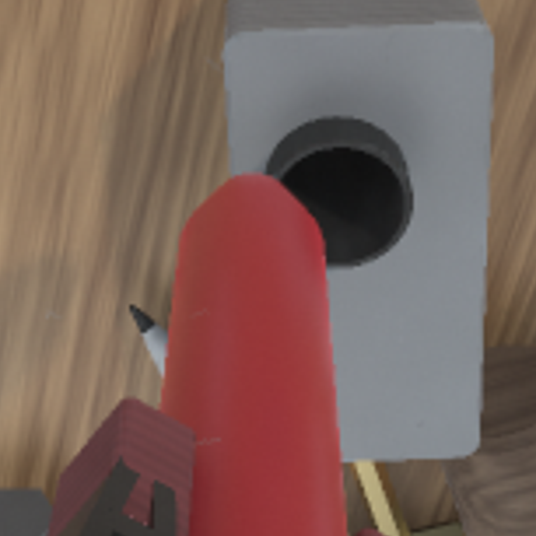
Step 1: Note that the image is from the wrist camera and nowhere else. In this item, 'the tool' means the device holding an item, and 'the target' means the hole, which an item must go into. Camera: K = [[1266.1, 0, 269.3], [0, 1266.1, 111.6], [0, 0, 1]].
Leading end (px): (252, 209)
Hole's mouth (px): (338, 206)
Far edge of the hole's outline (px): (340, 263)
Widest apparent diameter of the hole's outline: 133 px
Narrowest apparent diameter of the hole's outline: 115 px
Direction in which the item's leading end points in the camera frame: [0.00, -0.43, 0.90]
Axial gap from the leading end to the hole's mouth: 13.7 mm
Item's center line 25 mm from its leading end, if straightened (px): (250, 307)
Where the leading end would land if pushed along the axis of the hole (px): (252, 164)
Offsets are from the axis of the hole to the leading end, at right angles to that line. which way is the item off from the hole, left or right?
left
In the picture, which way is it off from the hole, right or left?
left
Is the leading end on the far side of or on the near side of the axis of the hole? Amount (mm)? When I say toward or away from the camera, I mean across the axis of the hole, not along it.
8.0 mm to the near side
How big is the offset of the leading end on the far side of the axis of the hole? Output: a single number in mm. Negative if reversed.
-8.0
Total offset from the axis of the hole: 15.3 mm
